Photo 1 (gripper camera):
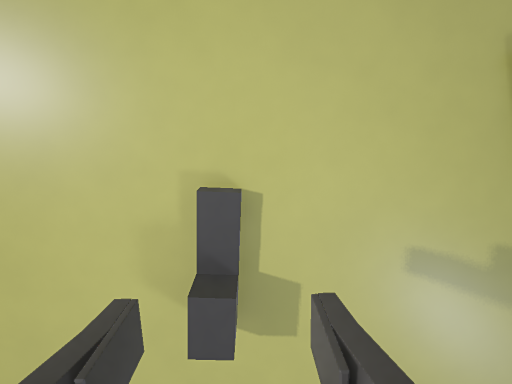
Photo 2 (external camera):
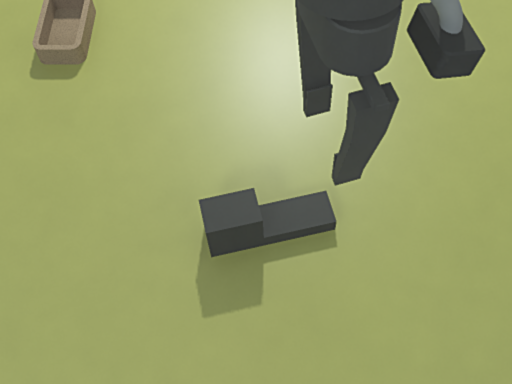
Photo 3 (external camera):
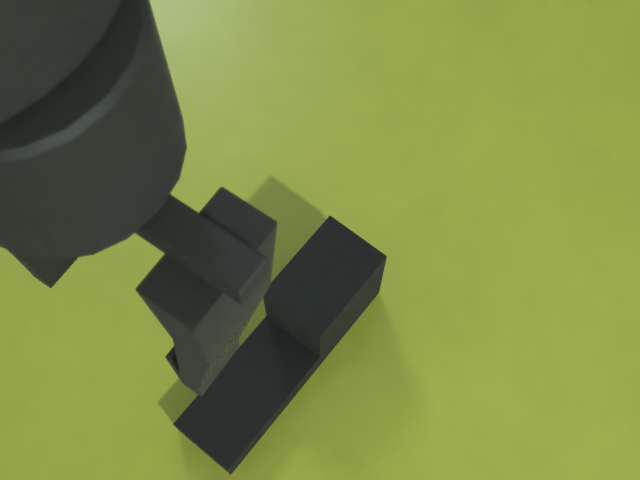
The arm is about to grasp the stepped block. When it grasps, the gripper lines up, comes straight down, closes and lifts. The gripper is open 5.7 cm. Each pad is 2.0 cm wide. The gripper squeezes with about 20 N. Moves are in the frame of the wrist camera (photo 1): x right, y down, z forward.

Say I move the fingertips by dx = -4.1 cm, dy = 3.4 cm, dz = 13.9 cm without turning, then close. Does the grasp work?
No.

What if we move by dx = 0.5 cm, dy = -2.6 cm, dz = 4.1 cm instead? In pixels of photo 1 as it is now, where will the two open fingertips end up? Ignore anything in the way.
[186, 230] and [305, 227]

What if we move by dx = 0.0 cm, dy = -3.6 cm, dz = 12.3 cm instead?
[205, 203] and [280, 201]

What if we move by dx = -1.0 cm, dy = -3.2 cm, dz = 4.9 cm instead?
[160, 217] and [272, 214]

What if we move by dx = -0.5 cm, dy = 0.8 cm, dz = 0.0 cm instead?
[127, 348] and [295, 342]

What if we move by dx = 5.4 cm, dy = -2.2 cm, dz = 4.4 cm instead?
[287, 238] and [403, 235]

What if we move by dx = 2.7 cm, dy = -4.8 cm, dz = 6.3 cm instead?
[236, 185] and [338, 183]

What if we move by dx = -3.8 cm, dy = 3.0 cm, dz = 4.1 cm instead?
[96, 348] and [215, 345]
